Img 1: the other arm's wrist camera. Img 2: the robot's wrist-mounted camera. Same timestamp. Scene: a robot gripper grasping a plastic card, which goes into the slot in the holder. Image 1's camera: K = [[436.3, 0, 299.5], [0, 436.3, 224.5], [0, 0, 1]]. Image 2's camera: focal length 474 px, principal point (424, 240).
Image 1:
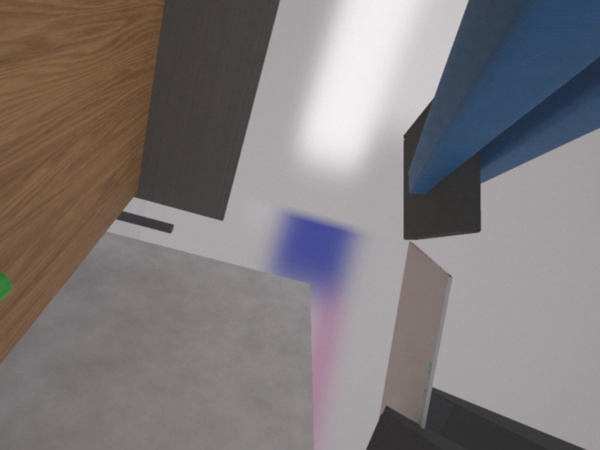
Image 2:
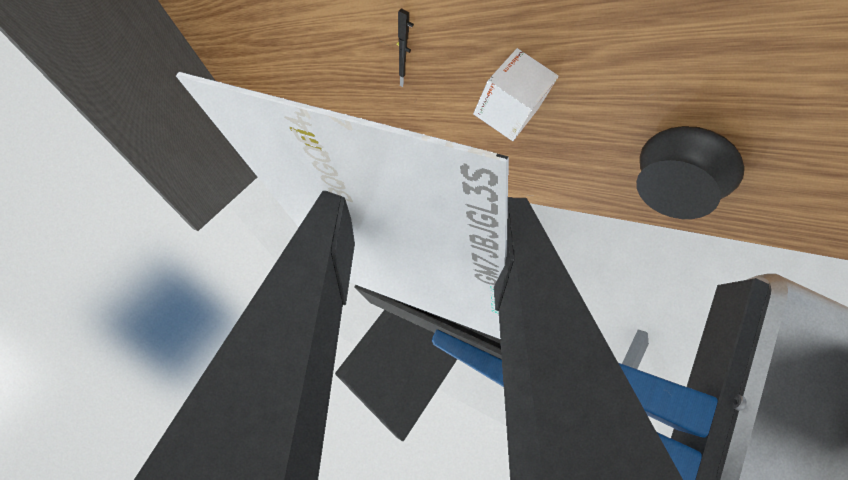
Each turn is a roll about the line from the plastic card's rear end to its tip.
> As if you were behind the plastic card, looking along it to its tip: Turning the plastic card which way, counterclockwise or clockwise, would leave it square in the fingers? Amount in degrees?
22° counterclockwise
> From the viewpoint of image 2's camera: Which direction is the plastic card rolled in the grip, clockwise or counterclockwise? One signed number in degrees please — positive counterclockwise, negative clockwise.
-22
